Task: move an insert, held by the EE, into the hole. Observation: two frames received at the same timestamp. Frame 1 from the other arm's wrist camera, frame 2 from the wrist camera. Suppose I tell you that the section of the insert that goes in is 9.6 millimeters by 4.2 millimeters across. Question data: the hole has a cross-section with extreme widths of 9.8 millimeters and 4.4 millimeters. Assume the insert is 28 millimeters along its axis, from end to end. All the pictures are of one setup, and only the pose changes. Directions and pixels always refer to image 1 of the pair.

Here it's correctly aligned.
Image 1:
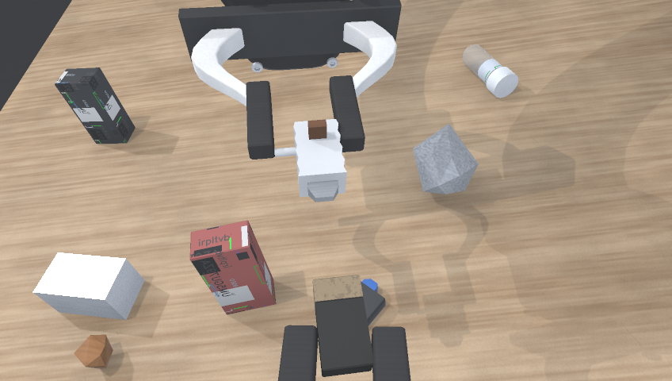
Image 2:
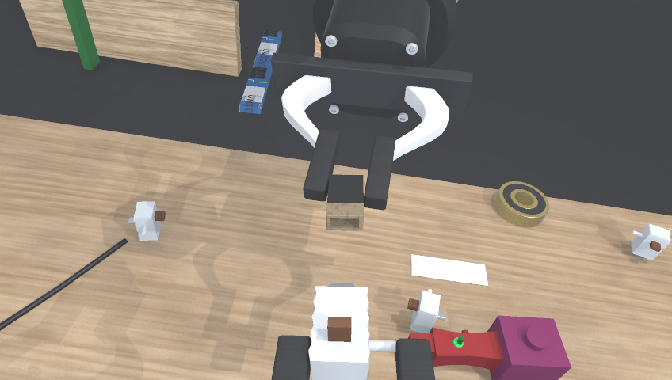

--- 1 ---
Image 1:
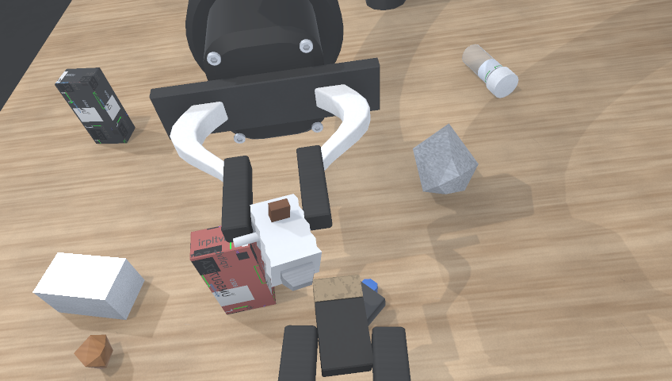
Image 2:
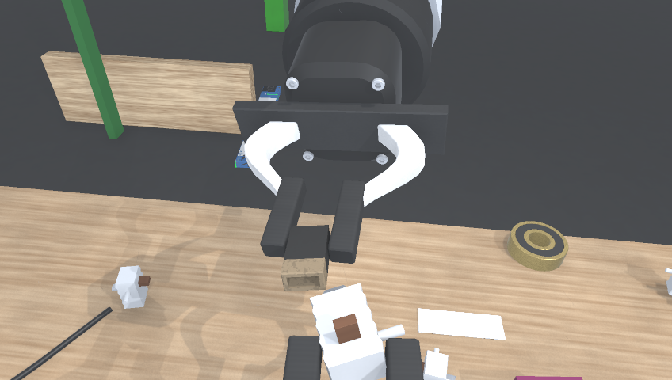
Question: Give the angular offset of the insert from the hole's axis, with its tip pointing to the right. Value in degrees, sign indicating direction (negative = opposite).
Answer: +15
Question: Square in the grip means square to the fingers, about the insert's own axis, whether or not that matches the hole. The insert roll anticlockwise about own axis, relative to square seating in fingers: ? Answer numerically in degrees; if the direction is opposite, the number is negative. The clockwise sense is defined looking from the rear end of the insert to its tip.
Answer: +10
